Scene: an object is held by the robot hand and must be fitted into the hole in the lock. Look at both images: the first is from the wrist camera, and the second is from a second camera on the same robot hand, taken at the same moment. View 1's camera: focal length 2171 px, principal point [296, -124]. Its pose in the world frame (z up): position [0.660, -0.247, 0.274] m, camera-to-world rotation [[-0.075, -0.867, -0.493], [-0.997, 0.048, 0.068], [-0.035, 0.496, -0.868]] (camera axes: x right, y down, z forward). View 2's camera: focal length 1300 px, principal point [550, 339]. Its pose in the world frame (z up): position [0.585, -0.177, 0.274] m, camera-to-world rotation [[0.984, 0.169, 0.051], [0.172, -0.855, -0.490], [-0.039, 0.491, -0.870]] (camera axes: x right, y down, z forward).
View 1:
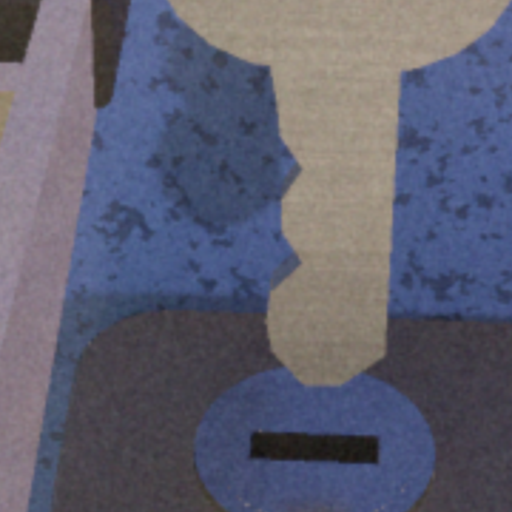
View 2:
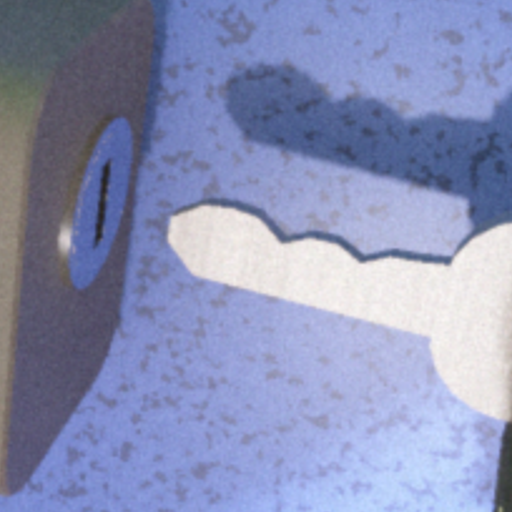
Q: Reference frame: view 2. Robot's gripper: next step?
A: It's lined up and straight, so guide it straight in.

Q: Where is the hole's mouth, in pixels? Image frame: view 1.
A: [314, 448]

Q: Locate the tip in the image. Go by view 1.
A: [321, 374]

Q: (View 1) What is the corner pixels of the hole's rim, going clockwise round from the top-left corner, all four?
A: [251, 431], [379, 436], [379, 465], [249, 459]

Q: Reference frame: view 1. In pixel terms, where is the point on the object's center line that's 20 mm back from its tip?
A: [329, 147]

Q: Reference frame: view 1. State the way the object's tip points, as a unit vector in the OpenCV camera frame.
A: [-0.02, 0.87, 0.50]

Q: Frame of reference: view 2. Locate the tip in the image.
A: [172, 224]

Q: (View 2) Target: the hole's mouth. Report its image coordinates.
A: [102, 203]

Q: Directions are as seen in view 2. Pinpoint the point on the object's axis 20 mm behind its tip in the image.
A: [369, 276]

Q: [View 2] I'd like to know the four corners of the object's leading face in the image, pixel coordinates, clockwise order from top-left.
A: [177, 208], [174, 231], [167, 240], [170, 217]

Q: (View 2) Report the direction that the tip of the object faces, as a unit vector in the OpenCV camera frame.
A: [-0.96, -0.25, -0.09]

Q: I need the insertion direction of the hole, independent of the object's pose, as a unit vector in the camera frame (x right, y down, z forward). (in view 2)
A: [-0.96, -0.25, -0.10]

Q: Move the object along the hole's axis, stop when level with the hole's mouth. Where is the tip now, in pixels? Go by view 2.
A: [101, 206]

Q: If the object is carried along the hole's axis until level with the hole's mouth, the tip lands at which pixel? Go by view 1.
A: [318, 447]
